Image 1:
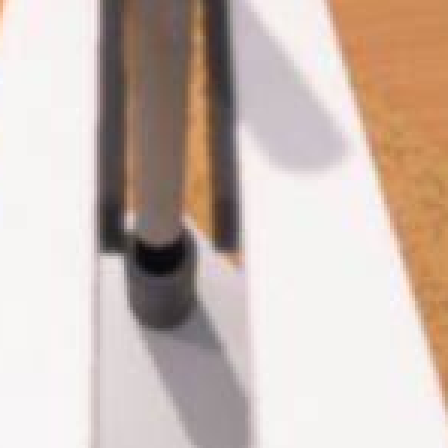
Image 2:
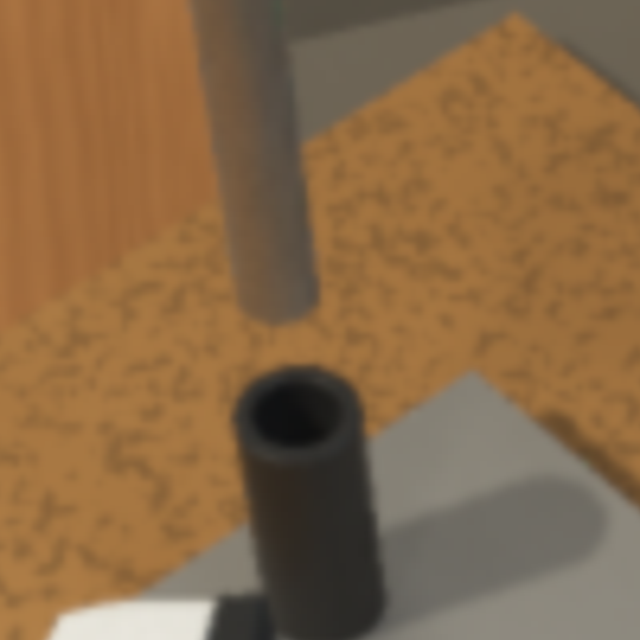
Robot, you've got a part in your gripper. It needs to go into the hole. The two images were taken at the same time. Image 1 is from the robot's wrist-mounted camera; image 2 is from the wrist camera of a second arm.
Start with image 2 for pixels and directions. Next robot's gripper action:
It's lined up and straight, so guide it straight in.
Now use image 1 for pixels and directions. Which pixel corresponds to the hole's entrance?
(160, 250)
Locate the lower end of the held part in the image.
(158, 220)
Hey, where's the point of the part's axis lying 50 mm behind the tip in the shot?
(159, 96)
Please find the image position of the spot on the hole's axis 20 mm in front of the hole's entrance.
(159, 212)
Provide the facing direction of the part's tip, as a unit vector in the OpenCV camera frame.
[0.03, 0.43, 0.90]
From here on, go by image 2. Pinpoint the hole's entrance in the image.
(297, 411)
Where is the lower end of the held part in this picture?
(278, 294)
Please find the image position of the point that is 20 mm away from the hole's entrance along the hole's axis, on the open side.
(274, 257)
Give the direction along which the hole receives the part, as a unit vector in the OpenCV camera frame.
[-0.06, 0.58, 0.81]
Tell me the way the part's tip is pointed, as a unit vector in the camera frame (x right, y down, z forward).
[-0.06, 0.59, 0.81]
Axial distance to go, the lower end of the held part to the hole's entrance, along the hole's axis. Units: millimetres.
16 mm
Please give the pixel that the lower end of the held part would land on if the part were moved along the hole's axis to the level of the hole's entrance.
(295, 412)
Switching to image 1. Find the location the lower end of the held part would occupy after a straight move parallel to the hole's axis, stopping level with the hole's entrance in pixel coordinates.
(159, 249)
